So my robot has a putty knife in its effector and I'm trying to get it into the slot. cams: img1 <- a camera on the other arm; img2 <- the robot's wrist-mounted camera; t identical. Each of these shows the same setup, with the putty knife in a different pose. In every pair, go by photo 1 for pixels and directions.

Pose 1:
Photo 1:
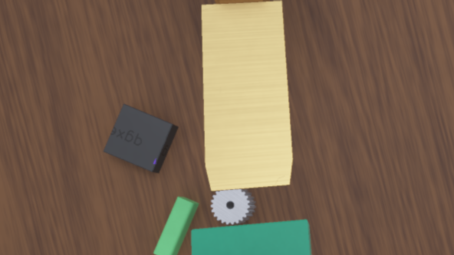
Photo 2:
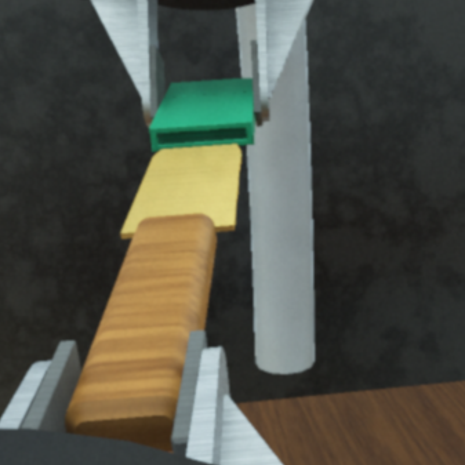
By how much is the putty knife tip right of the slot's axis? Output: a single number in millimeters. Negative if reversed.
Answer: 0.0
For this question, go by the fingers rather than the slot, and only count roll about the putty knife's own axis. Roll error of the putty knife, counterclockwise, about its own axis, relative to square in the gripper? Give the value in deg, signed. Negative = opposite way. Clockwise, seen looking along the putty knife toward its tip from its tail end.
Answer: 0
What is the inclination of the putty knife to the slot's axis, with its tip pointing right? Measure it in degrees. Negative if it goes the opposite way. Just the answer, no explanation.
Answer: 0
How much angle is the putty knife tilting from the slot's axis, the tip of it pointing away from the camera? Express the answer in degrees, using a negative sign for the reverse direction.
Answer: 0
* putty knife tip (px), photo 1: (250, 187)
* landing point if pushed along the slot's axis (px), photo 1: (252, 226)

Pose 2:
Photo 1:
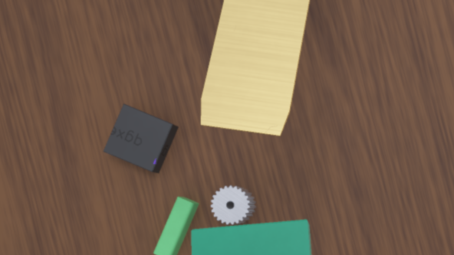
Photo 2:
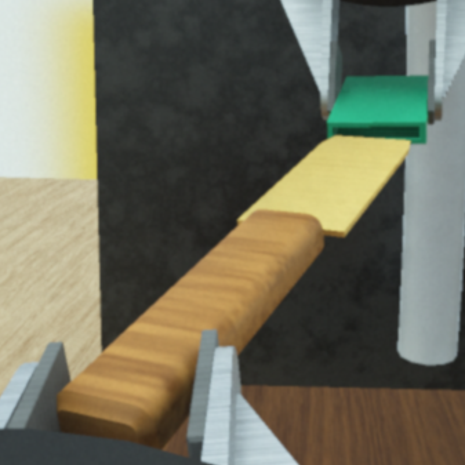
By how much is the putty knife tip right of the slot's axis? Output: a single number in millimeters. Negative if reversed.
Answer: -2.2
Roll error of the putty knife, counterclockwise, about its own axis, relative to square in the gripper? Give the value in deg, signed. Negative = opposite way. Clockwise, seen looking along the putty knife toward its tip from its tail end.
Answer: 0
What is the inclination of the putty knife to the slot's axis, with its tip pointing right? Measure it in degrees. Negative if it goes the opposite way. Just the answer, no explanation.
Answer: -13
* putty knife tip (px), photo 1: (240, 130)
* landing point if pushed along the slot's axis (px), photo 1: (244, 222)

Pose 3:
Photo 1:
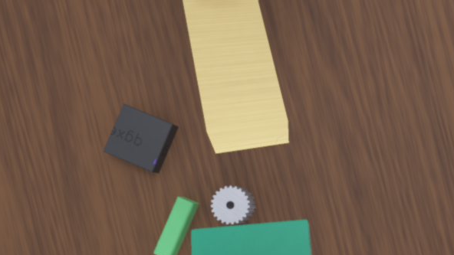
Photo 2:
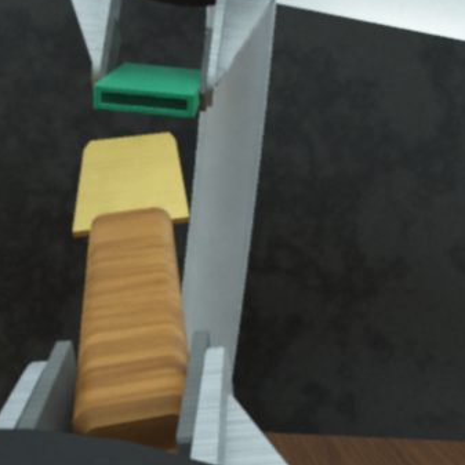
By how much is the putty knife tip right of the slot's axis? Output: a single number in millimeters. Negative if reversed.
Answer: 1.3
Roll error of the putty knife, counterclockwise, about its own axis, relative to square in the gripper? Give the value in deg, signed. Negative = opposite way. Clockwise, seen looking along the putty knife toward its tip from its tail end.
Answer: -1
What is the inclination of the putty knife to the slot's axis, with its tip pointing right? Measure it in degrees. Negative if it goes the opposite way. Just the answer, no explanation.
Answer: 8
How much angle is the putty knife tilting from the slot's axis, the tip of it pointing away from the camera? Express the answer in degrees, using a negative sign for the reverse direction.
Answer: -8
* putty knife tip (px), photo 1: (253, 148)
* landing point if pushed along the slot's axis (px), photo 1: (257, 230)

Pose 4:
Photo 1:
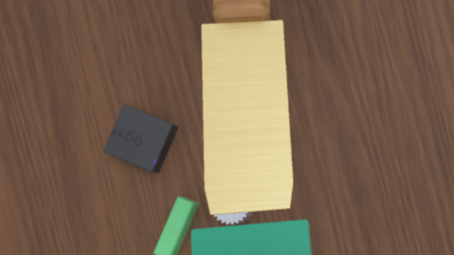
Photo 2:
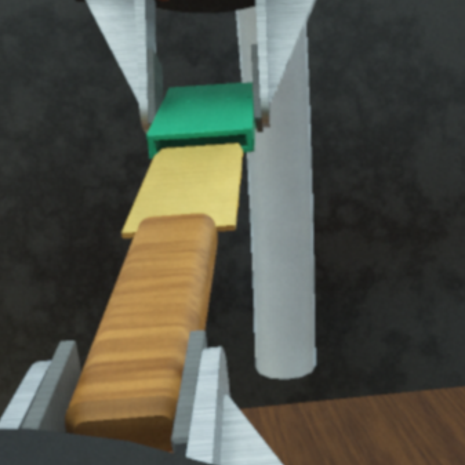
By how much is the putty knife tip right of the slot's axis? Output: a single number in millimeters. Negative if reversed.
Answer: -0.4
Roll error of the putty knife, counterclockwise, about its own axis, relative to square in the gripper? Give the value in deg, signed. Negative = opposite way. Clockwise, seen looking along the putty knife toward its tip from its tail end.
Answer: 0
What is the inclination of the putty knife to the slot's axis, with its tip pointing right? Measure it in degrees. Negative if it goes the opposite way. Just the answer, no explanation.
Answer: 0
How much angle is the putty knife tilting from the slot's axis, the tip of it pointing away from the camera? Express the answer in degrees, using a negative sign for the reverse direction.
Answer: 0
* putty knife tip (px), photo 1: (250, 211)
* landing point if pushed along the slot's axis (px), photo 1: (251, 226)

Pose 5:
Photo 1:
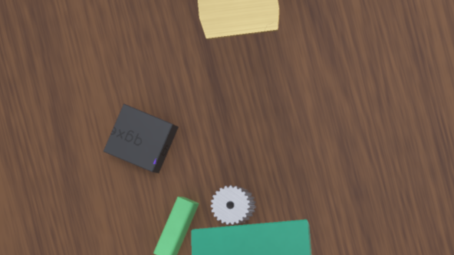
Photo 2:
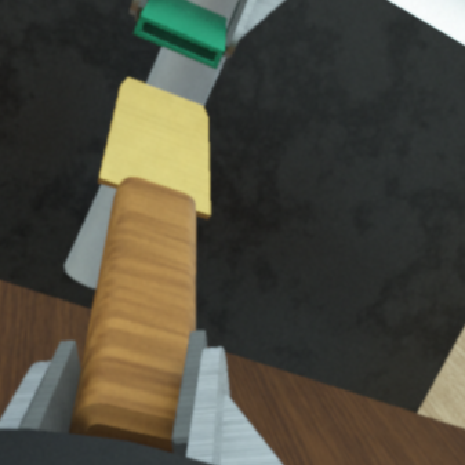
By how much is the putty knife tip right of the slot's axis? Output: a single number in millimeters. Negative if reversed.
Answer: -0.4
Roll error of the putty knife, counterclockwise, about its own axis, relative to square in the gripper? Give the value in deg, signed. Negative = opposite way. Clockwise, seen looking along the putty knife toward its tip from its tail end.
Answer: -29
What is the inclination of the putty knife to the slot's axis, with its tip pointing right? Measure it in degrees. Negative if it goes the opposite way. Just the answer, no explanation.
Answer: 4
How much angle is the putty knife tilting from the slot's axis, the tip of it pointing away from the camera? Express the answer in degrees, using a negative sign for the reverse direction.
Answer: -5
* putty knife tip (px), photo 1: (242, 34)
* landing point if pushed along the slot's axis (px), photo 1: (251, 226)

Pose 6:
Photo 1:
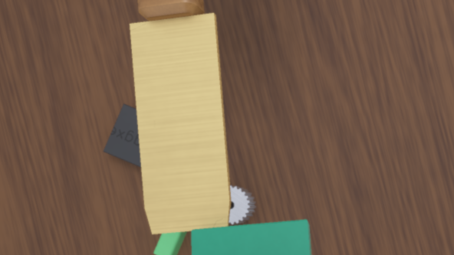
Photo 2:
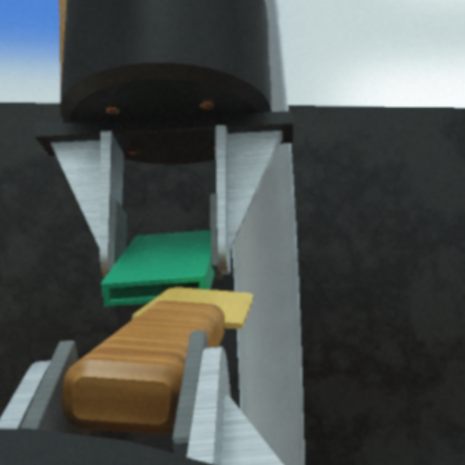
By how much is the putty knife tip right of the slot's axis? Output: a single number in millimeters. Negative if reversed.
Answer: -17.7
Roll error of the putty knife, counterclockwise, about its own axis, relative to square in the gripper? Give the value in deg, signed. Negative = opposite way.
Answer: -9
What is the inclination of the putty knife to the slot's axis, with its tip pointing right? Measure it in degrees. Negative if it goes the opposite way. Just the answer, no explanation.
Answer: 3
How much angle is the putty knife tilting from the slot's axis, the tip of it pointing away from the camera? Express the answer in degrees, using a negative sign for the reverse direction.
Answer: 11
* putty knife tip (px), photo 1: (190, 230)
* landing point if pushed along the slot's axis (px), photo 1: (190, 232)
